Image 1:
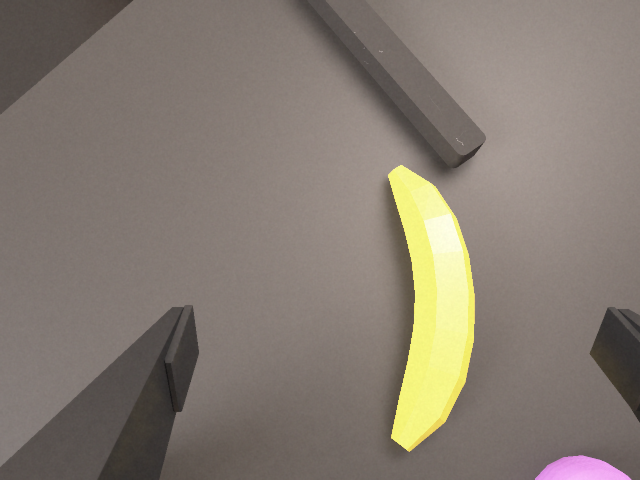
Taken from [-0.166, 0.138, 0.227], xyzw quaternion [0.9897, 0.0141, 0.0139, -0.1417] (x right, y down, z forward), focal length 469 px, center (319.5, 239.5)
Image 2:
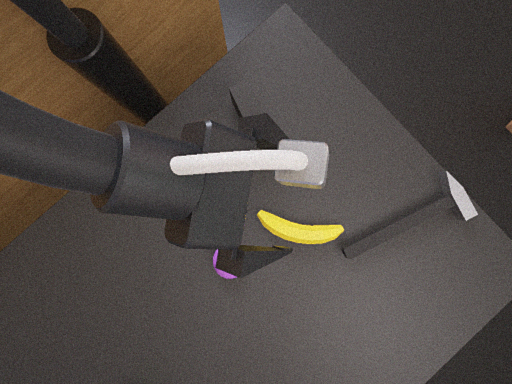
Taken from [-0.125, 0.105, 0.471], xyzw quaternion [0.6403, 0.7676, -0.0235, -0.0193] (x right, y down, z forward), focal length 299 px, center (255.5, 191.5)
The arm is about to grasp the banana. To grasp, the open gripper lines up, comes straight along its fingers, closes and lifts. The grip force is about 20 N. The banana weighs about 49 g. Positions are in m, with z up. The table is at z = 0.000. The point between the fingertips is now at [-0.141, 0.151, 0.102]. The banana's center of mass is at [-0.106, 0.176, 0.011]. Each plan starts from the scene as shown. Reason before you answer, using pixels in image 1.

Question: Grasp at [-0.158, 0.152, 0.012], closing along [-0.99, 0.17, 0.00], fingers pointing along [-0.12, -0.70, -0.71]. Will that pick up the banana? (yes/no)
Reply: Open fingertips: [207, 322] and [441, 369]
Their height above the table: 0.012 m
Way in: a finger hits the banana at [459, 314].
Answer: no

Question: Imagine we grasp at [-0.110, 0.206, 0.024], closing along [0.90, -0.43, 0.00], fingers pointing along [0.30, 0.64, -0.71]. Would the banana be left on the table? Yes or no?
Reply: Open fingertips: [327, 176] and [541, 277]
Their height above the table: 0.024 m
Way in: clear.
The fingers overlap it by 0.008 m from their tips.
They meet a corner or a slope.
That's too steep for friction to hold.
Answer: Yes

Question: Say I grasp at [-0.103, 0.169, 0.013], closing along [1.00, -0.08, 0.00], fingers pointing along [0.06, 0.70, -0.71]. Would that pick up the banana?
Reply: Open fingertips: [328, 298] and [559, 323]
Their height above the table: 0.013 m
Way in: clear.
The fingers overlap it by 0.023 m from their tips.
Width at the pads: 0.027 m
Once gripped, the pads press on it head-on.
Weight: about 49 g
Center of mass: [434, 295]
The pads can hold that.
Answer: Yes.

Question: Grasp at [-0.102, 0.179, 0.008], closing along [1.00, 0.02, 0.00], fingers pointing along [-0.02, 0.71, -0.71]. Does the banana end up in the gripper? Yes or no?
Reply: Open fingertips: [328, 290] and [552, 292]
Their height above the table: 0.008 m
Way in: clear.
The fingers overlap it by 0.030 m from their tips.
Width at the pads: 0.028 m
Once gripped, the pads press on it head-on.
Weight: about 49 g
Center of mass: [434, 295]
The pads can hold that.
Answer: Yes

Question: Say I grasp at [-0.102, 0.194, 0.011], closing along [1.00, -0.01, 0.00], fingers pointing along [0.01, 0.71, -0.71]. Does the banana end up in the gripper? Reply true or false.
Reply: Open fingertips: [330, 254] and [552, 264]
Their height above the table: 0.011 m
Way in: clear.
The fingers overlap it by 0.026 m from their tips.
Width at the pads: 0.028 m
Once gripped, the pads press on it about 10° from head-on.
Weight: about 49 g
Center of mass: [434, 295]
The pads can hold that.
Answer: true
